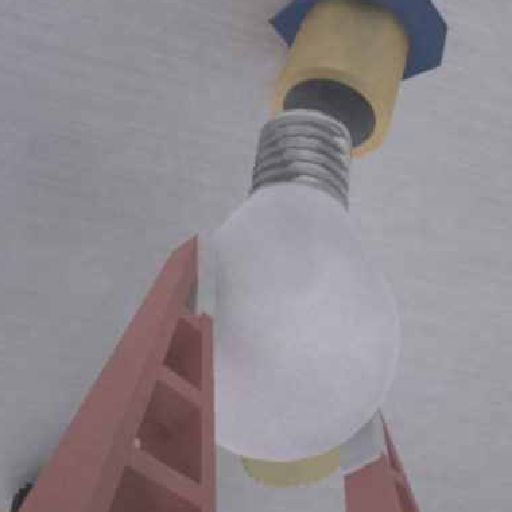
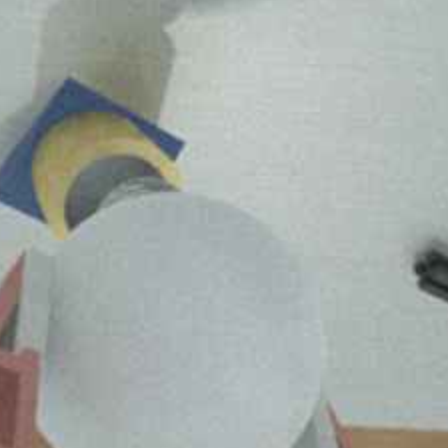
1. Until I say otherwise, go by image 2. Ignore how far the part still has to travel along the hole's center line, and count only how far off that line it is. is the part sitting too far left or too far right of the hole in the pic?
too far right
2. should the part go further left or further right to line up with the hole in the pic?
further left
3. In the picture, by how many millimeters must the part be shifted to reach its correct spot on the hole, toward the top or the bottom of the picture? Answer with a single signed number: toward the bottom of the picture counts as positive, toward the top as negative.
-1 mm
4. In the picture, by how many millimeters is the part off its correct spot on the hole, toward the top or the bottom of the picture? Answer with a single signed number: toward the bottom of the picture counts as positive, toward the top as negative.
+1 mm
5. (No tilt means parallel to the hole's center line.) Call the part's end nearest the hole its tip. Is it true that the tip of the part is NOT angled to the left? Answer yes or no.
yes
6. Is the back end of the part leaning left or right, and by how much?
Left, 9°
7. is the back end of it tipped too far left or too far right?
left
